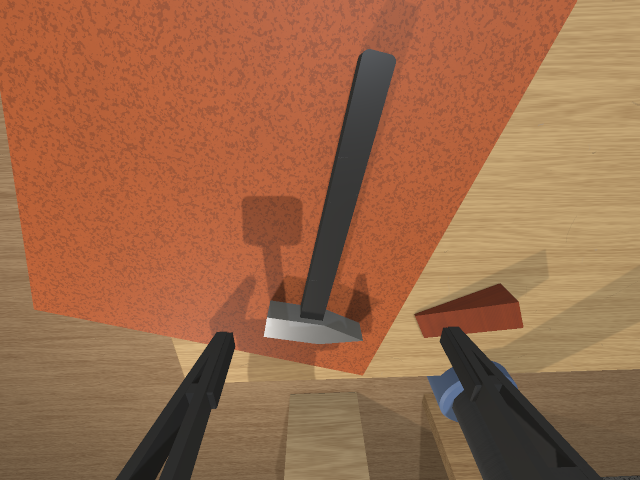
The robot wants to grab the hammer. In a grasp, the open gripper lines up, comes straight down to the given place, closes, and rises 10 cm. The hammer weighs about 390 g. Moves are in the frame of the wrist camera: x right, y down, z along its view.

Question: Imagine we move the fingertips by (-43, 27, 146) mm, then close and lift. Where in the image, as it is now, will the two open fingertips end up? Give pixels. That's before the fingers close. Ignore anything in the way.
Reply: (234, 314) and (330, 312)

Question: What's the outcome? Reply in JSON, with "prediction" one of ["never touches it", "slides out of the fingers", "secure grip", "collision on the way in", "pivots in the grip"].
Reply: {"prediction": "secure grip"}

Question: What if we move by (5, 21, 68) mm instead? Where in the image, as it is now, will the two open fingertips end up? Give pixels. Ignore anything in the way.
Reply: (272, 334) and (406, 331)

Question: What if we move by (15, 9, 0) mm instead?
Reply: (268, 358) and (474, 353)
